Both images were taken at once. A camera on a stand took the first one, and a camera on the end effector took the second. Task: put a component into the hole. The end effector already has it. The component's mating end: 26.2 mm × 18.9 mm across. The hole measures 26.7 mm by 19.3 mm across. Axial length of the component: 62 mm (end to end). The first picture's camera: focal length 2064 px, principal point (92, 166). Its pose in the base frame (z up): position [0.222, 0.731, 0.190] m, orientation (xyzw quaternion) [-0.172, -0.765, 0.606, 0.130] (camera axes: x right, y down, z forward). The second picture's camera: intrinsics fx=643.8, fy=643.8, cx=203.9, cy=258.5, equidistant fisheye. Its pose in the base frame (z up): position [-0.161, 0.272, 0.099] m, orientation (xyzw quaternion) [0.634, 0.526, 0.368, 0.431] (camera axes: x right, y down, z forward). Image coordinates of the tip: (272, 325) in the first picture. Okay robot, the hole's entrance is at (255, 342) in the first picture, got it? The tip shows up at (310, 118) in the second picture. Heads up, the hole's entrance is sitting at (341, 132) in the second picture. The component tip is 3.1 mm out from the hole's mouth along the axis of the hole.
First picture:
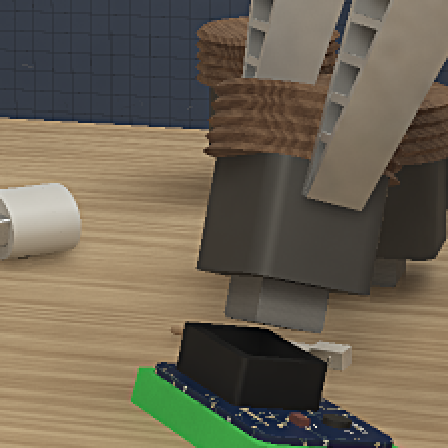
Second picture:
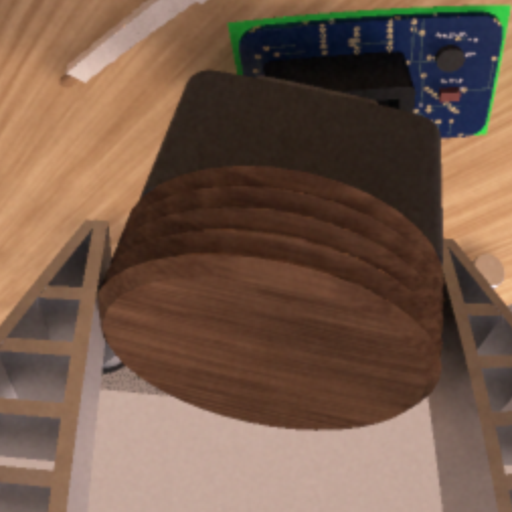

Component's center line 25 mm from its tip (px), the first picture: (288, 233)
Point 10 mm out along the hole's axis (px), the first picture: (263, 305)
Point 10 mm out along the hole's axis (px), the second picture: (346, 164)
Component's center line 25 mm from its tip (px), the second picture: (295, 200)
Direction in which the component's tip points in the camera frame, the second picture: [0.23, -0.78, 0.58]
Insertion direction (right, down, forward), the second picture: [0.03, -0.84, 0.55]
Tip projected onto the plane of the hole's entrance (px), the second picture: (309, 108)
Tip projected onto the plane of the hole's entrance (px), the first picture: (269, 337)

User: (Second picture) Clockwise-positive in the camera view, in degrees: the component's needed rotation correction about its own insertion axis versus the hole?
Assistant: -13°

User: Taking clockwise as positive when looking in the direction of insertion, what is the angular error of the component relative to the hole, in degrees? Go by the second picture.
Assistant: 13°

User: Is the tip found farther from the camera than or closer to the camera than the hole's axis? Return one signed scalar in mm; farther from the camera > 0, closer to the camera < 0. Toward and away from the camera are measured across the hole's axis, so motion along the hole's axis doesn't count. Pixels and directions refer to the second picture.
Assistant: -9

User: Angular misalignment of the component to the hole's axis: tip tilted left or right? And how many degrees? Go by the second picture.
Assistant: 11 degrees right

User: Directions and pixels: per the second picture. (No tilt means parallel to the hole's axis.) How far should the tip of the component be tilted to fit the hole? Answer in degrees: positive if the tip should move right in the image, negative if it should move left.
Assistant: -11°

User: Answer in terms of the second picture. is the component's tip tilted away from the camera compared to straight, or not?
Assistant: yes

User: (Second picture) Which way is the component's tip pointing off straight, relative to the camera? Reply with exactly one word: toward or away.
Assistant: away

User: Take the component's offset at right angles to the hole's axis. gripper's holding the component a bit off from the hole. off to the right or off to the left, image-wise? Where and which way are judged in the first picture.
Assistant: to the right

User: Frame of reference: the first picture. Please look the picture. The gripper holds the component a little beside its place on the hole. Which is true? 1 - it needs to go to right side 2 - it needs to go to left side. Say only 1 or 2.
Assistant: 2
